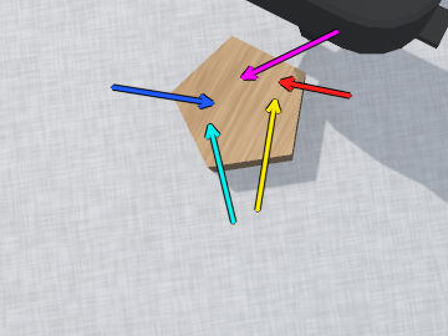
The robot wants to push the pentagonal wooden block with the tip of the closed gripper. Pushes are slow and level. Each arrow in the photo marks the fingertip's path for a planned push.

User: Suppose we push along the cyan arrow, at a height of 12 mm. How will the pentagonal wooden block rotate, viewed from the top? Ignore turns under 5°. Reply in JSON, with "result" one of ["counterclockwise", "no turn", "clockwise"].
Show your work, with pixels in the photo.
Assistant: The push goes from (233, 221) to (210, 126).
In the photo, it goes mostly up.
The center of mass is at (243, 108).
The push's line passes left of the center of mass.
Pushing up, left of the center of mass, turns it clockwise.
Answer: {"result": "clockwise"}
